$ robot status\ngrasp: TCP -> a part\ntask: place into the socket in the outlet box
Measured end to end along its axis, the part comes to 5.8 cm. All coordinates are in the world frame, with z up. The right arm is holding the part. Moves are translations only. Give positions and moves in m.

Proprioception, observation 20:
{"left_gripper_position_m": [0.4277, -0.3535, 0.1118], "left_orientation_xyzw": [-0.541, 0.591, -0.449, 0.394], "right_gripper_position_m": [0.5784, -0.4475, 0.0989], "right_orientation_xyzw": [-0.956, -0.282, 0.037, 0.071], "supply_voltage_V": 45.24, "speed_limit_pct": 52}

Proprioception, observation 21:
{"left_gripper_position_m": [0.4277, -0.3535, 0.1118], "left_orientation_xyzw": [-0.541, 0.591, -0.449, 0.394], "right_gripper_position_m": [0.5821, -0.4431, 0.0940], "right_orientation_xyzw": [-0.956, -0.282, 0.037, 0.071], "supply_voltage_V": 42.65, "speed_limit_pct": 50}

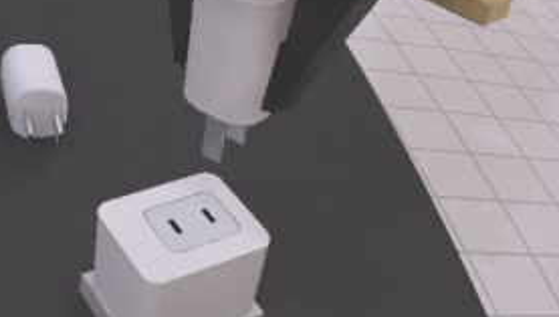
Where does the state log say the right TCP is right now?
[0.5821, -0.4431, 0.0940]
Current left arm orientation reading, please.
[-0.541, 0.591, -0.449, 0.394]
